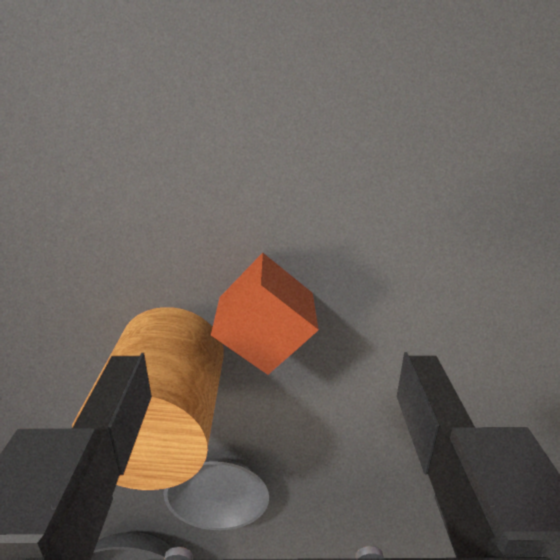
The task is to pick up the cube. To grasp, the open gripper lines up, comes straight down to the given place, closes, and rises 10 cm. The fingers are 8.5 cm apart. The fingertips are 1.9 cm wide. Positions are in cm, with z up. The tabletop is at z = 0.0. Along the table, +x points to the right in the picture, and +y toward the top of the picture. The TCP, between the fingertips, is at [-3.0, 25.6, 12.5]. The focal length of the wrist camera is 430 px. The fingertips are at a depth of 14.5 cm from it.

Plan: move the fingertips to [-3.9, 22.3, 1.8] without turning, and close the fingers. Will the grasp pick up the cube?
Yes

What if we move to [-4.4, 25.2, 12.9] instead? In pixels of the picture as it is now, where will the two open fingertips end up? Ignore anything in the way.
[105, 391] and [360, 390]

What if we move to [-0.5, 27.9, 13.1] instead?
[216, 327] and [497, 327]

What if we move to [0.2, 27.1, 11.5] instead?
[244, 318] and [491, 318]
